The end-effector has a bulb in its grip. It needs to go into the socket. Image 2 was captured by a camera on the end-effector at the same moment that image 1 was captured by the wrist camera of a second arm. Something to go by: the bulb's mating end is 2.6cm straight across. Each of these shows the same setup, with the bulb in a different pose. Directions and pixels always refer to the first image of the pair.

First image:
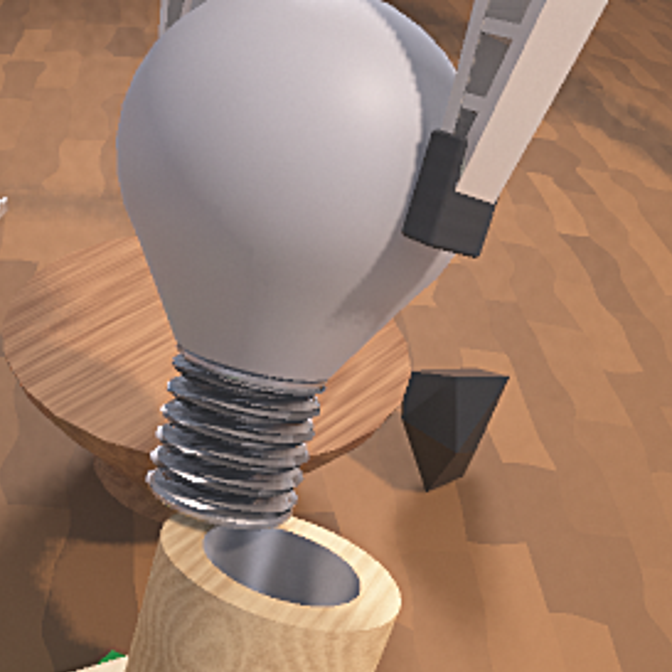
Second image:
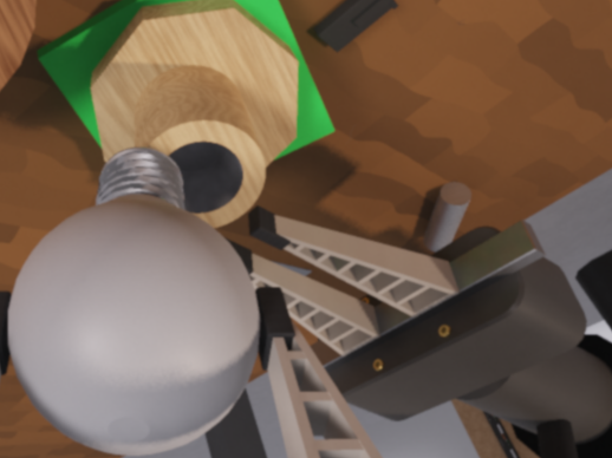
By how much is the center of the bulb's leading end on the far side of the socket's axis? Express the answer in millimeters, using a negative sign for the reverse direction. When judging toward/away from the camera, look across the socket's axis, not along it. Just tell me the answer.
12.9
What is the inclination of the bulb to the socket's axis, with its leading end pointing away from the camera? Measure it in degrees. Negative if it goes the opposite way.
-2
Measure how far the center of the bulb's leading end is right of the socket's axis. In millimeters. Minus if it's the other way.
-13.0
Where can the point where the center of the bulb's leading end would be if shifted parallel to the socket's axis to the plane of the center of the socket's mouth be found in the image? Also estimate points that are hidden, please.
(216, 509)
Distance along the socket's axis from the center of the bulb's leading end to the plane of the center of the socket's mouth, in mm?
1.9 mm

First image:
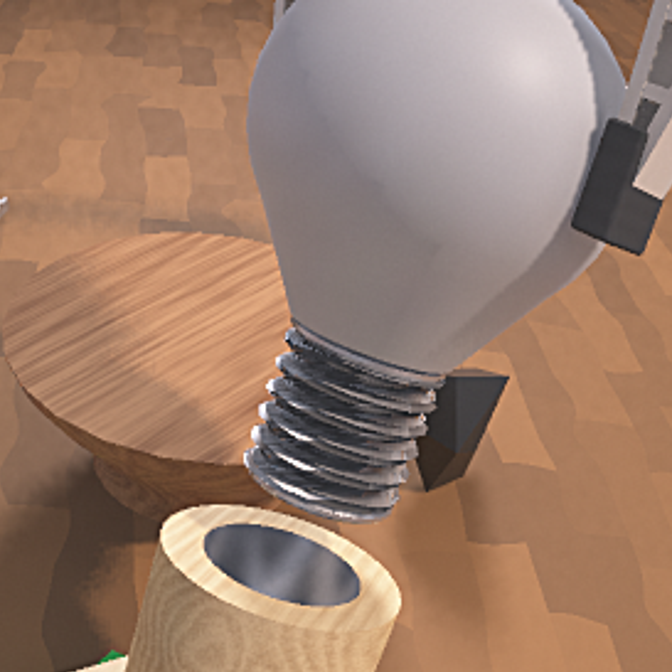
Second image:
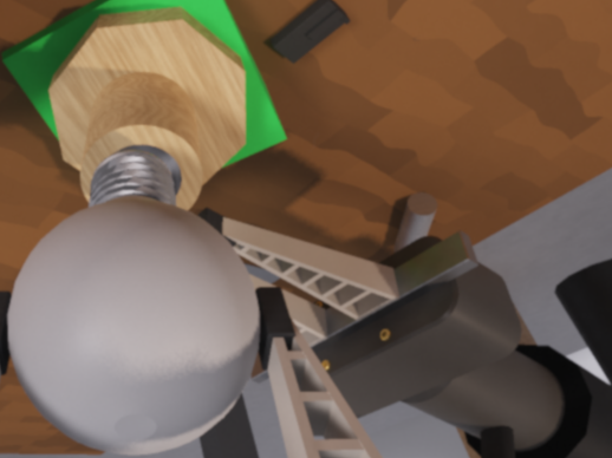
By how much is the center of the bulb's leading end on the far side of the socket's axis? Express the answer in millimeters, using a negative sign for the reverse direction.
6.1
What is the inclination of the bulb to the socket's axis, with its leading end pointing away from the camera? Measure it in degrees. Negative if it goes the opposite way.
0
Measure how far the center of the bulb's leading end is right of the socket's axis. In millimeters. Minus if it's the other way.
1.6
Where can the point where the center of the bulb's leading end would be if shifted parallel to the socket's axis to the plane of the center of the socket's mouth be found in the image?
(296, 551)
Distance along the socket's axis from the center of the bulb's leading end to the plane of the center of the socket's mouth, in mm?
11.8 mm

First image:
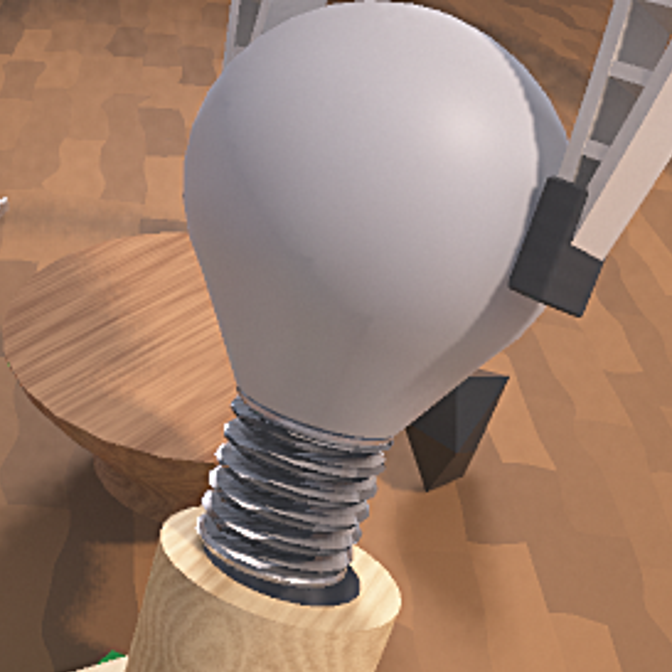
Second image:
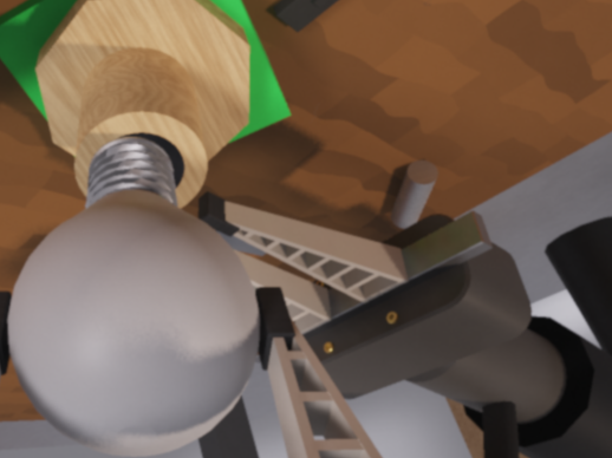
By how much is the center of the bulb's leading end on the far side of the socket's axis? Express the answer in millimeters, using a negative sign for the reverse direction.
2.0
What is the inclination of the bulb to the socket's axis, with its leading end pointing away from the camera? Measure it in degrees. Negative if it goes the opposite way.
0
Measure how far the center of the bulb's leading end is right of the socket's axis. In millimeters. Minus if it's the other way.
-2.3
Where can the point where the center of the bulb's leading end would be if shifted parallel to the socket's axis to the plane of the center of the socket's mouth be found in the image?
(270, 553)
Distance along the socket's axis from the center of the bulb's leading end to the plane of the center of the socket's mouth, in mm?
0.5 mm

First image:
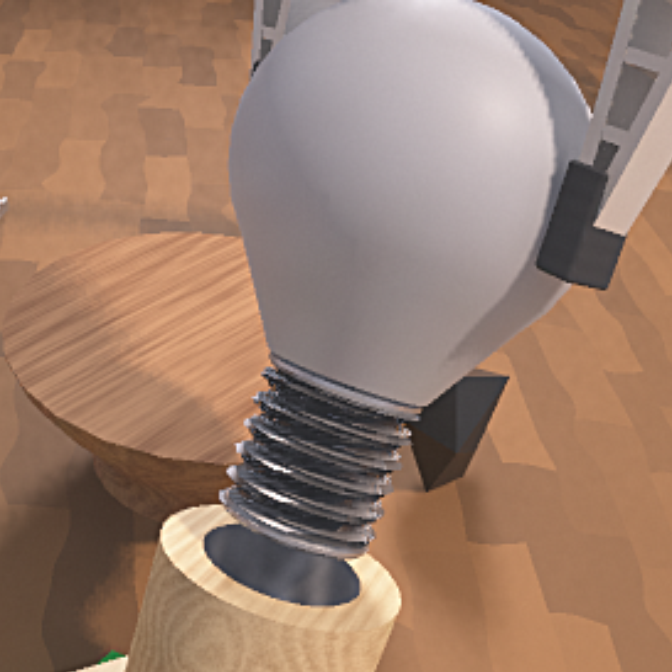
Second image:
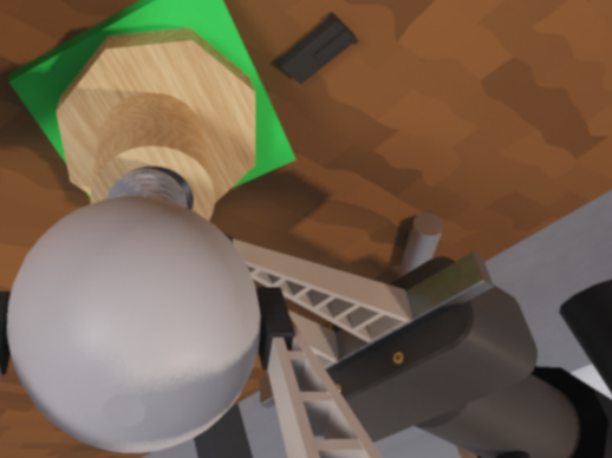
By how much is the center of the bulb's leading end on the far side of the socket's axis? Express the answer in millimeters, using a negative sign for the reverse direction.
2.8
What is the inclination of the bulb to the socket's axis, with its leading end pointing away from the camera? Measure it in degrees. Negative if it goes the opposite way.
-7
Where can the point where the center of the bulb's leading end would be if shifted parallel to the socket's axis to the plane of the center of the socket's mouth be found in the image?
(284, 555)
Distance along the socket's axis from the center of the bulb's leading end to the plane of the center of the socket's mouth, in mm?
5.2 mm
